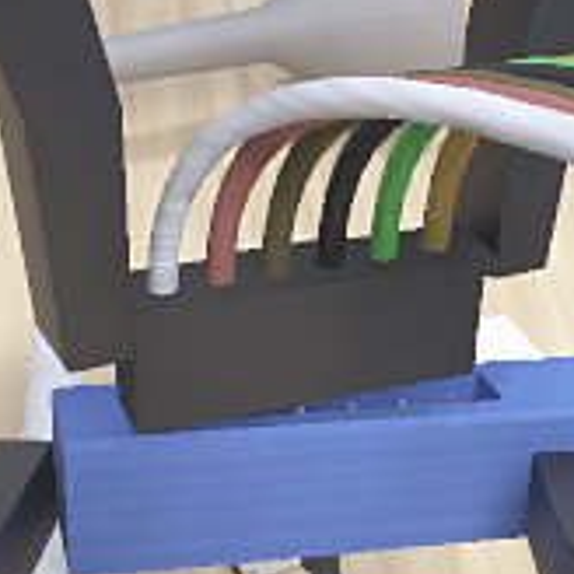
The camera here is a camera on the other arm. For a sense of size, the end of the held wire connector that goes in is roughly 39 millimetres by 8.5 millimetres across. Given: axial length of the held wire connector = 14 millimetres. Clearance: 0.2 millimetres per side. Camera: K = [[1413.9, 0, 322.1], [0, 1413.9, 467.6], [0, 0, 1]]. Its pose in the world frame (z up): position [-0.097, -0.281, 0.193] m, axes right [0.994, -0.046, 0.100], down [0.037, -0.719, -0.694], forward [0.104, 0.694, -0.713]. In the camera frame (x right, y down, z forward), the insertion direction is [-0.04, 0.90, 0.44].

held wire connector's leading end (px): (299, 384)
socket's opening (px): (326, 395)
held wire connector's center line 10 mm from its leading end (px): (301, 303)
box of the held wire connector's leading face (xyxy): [115, 337, 476, 437]
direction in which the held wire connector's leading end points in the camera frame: [-0.03, 0.81, 0.58]
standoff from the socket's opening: 2.8 mm
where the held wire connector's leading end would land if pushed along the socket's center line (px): (298, 407)
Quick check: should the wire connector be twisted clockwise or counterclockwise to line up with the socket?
clockwise
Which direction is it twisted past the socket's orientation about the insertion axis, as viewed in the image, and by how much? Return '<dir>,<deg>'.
counterclockwise,7
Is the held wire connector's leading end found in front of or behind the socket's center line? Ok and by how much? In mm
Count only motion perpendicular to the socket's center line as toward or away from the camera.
3.9 mm in front
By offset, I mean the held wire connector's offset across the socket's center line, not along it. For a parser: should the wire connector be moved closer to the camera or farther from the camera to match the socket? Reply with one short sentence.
It should be moved farther from the camera.
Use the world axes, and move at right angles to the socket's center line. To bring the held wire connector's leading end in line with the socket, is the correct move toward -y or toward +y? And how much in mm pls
3.4 mm +y
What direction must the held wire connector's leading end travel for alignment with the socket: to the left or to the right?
right
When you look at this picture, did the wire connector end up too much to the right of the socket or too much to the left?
left
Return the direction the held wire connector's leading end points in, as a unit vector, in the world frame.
[0.06, -0.18, -0.98]
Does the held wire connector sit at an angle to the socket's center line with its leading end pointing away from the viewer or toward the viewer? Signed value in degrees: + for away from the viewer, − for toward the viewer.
+10
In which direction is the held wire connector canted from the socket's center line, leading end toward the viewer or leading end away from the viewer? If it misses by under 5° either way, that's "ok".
away
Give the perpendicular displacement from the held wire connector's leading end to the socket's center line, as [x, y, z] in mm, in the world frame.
[3.4, 3.4, -1.1]
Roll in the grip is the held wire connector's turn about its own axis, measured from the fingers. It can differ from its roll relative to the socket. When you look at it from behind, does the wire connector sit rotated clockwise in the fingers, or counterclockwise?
clockwise
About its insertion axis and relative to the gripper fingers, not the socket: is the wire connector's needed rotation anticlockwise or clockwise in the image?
anticlockwise
